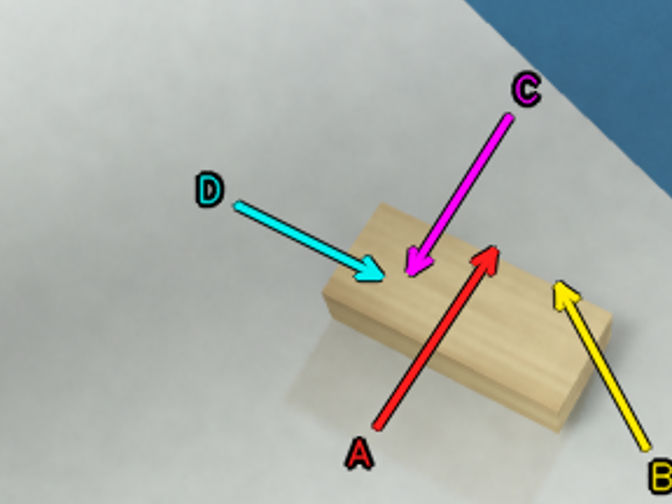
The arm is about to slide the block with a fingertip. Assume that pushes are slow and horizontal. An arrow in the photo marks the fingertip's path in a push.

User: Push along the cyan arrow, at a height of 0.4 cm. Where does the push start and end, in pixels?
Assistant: From (238, 205) to (379, 276)

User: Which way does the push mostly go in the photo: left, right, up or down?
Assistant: right

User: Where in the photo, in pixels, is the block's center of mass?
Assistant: (468, 316)

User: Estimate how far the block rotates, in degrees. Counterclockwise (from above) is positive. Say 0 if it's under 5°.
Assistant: 0
